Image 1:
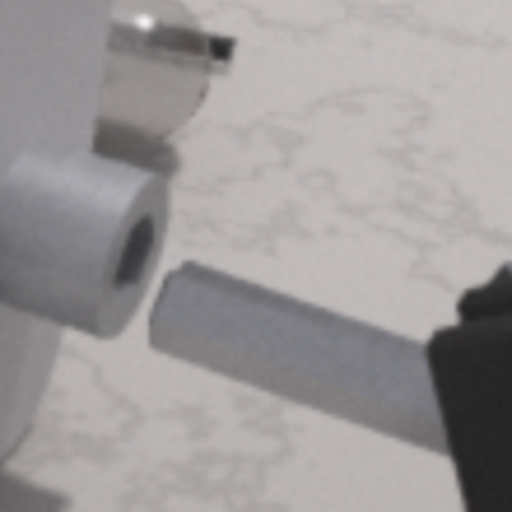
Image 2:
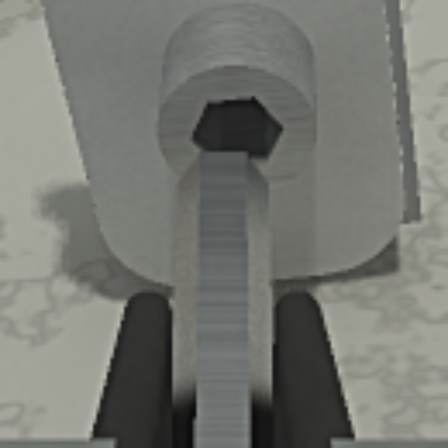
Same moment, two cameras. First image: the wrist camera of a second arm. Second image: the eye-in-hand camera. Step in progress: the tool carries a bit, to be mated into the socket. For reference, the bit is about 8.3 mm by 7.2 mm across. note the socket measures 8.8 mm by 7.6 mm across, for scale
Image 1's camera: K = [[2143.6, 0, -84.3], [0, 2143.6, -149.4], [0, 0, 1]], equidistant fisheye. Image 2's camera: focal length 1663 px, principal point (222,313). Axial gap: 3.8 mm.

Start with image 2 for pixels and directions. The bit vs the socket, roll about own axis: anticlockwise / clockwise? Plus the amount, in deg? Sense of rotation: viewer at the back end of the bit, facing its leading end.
9° clockwise
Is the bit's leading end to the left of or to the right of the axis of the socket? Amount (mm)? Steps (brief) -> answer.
Leading end at (222,179), socket at (237,133)
Gap along the axis ≈ 3.8 mm
Pushed straight in, it lands at (223,155)
Its miss has a component of 12.4 px to the left
Scale that way ≈ 10.68 px/mm
Offset = 12.4 / 10.68 = 1.2 mm
Answer: 1.2 mm left
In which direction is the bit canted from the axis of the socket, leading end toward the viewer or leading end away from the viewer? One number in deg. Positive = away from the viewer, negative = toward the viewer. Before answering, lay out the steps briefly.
If it were straight, the bit would be seen about 37° from end-on
It's seen about 39° from end-on
Its back end leans 39 - 37 = 2° away from the viewer, so its leading end points toward the viewer
Answer: -2
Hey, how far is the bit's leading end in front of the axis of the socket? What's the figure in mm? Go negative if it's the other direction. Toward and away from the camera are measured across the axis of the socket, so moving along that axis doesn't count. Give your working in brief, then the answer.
Image 2: leading end at (222,179), socket at (237,133)
Image 1: leading end at (164,302), socket at (134,258)
Let g be the gap along the axis, d the offset away from image 2's camera, and s the offset to the right in image 2
s ≈ -1.2 mm
In image 2 it looks 4.3 mm out along the axis: 0.58 g + 0.82 d + 0.01 s = 4.3
In image 1 it looks 3.6 mm out along the axis: 0.96 g + 0.09 d + 0.27 s = 3.6
Solving: g = 3.8 mm, d = 2.5 mm
Answer: -2.5
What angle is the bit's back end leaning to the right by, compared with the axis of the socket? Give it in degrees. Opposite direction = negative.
1
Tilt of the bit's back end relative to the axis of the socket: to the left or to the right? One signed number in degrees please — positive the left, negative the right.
-1
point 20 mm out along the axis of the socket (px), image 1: (352,329)
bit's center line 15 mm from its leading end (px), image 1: (327,361)
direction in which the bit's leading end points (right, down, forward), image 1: [-0.87, -0.27, 0.40]
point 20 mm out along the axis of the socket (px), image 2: (232,271)
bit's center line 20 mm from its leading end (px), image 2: (222,331)
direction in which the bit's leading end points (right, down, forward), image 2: [0.00, -0.69, 0.72]
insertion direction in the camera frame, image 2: [0.02, -0.66, 0.75]
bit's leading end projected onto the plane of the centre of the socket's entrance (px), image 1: (123,288)
